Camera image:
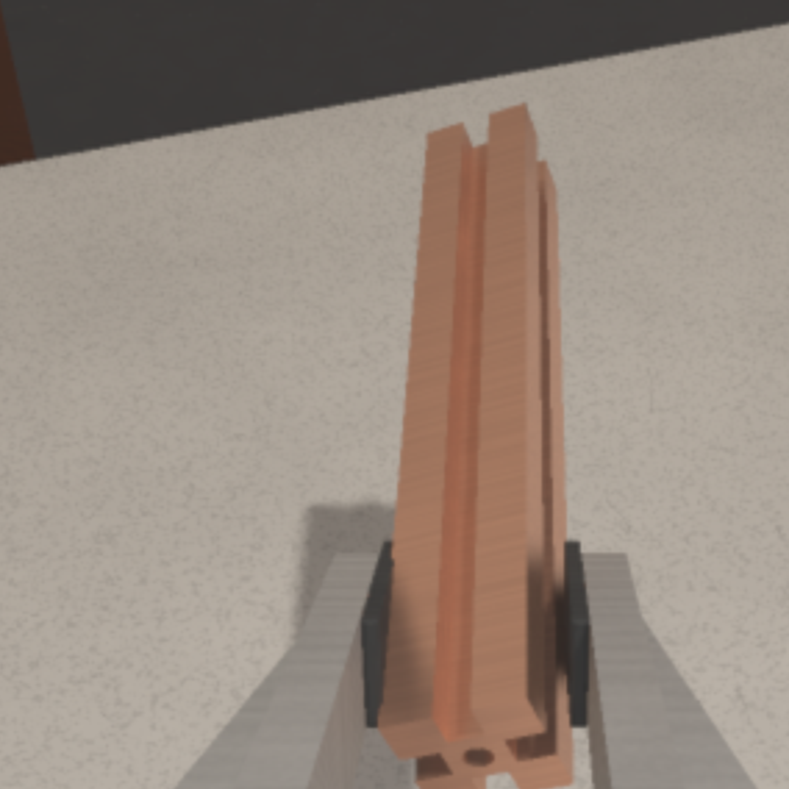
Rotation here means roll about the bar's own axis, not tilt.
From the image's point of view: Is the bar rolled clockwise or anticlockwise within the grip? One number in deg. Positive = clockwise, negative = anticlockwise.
-19
